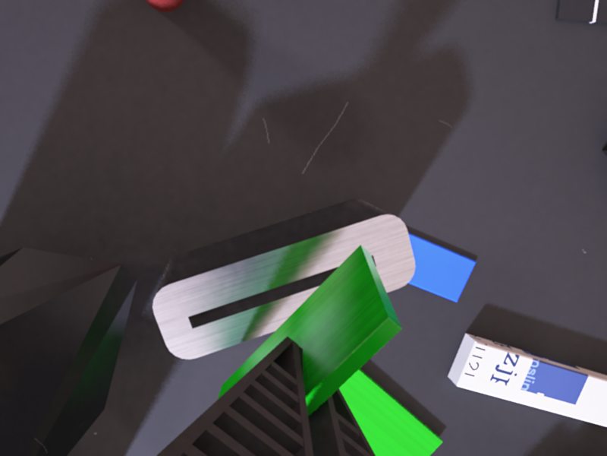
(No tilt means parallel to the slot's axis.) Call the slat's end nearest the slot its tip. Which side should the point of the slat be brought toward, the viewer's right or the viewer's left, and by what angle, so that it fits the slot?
The viewer's left, 10°
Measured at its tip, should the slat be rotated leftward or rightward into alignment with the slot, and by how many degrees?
Leftward, 10°
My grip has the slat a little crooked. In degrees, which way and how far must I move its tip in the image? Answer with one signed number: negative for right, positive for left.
10°
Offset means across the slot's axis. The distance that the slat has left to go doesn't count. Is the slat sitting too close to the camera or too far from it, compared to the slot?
Too far
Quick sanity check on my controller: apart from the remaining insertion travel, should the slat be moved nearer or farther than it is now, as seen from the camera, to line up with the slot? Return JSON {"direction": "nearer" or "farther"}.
{"direction": "nearer"}
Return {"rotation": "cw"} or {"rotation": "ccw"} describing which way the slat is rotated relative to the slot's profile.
{"rotation": "ccw"}
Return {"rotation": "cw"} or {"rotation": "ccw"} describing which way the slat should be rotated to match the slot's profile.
{"rotation": "cw"}
